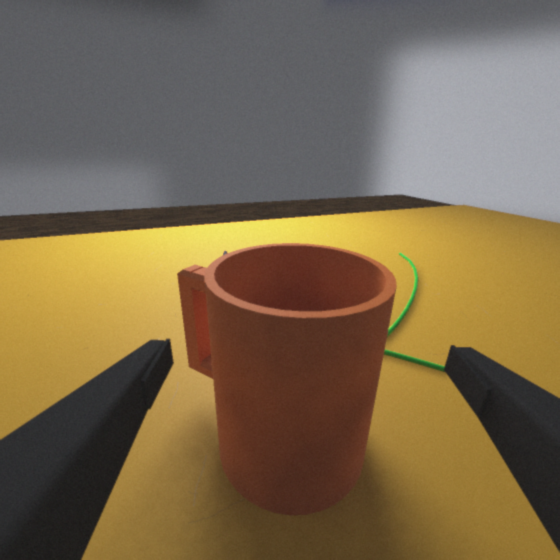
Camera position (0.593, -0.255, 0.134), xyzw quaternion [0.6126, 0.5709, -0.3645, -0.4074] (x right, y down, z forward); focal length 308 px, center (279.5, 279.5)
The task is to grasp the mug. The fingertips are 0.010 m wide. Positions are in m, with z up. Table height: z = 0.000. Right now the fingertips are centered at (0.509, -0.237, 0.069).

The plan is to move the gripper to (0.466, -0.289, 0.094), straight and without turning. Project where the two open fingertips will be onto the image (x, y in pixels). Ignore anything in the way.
(62, 242) and (283, 247)

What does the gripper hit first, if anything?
The mug

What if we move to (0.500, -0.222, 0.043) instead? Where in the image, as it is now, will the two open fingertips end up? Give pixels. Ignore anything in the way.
(224, 388) and (455, 394)

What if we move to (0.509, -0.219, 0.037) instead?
(230, 418) and (471, 423)
